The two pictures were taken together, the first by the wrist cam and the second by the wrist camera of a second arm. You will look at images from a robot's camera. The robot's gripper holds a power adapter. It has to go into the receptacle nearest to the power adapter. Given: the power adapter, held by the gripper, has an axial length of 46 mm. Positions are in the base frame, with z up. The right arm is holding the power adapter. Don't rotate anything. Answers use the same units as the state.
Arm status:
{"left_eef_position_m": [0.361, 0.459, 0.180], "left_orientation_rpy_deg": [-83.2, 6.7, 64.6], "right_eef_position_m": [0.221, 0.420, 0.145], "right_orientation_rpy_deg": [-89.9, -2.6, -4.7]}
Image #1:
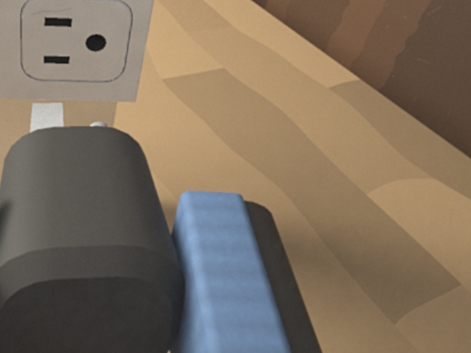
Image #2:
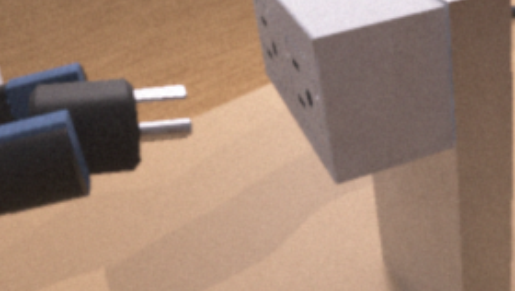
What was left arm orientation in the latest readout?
[-83.2, 6.7, 64.6]
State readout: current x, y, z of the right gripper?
[0.221, 0.420, 0.145]
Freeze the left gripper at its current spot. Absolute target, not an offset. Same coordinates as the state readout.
[0.361, 0.459, 0.180]
